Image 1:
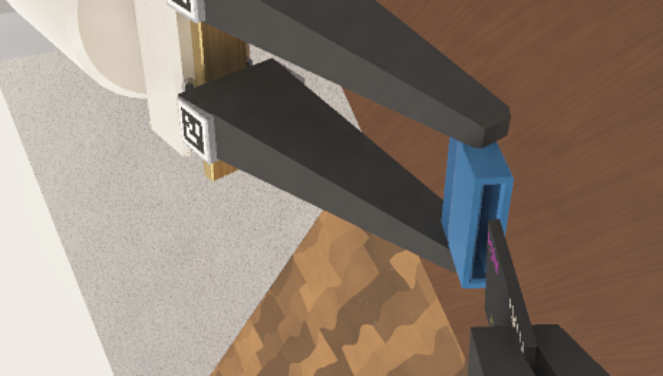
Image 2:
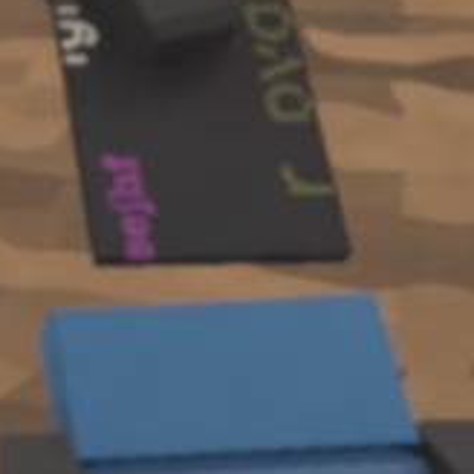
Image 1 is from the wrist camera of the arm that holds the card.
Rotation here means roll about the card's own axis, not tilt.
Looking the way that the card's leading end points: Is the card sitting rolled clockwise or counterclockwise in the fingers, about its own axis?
counterclockwise
